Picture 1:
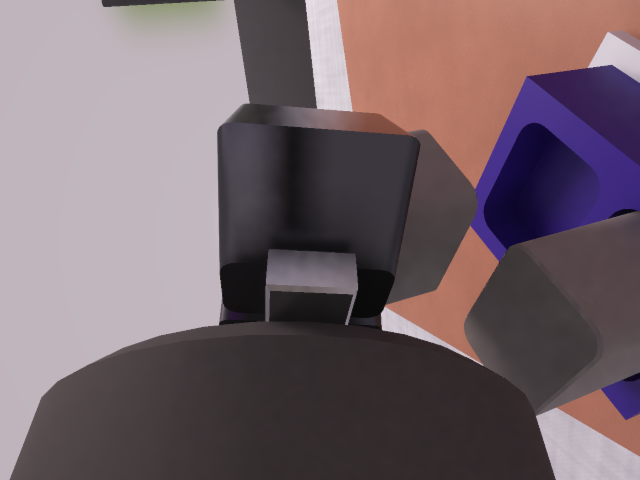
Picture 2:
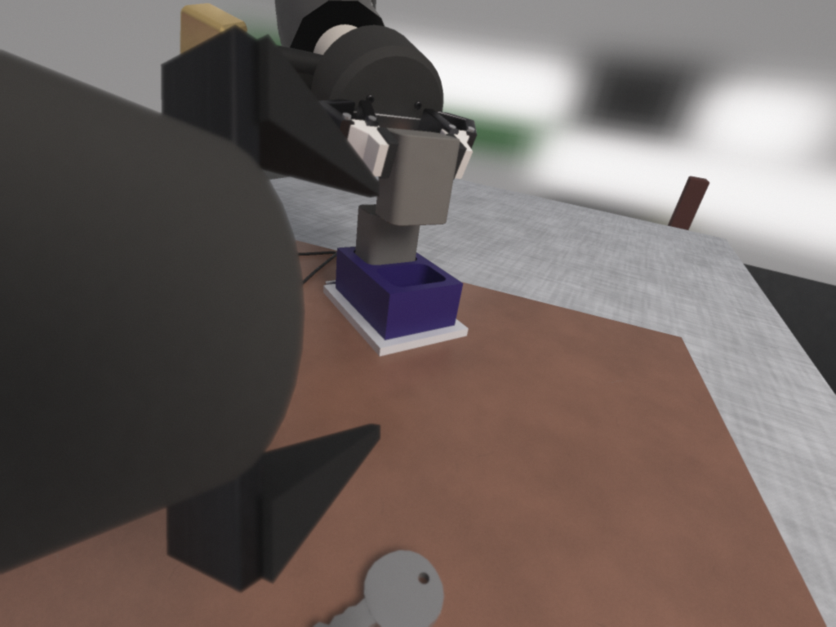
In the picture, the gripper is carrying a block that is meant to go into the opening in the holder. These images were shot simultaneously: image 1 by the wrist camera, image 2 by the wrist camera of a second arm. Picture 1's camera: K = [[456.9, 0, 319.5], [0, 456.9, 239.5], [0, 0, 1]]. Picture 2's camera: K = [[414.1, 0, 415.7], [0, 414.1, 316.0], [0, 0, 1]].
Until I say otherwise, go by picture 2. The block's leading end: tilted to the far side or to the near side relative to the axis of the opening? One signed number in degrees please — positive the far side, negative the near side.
0
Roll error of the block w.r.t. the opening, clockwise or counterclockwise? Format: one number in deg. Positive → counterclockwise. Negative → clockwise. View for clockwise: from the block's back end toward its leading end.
-2
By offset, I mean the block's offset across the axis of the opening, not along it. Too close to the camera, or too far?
Too close.
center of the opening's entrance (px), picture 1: [532, 202]
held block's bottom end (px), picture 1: [427, 214]
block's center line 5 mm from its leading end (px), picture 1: [411, 217]
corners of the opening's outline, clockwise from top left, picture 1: [529, 112], [610, 183], [535, 284], [478, 215]
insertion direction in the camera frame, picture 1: [0.93, -0.22, 0.30]
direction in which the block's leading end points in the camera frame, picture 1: [0.93, -0.22, 0.30]
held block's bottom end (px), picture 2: [410, 218]
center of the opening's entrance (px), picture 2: [411, 274]
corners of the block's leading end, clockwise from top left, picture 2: [373, 212], [425, 211], [448, 224], [394, 226]
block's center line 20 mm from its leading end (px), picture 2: [414, 186]
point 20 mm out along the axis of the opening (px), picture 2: [415, 246]
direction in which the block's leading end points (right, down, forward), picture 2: [-0.13, 0.87, 0.47]
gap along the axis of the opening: 39.3 mm
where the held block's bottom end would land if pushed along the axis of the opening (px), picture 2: [403, 275]
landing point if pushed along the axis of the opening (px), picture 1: [541, 187]
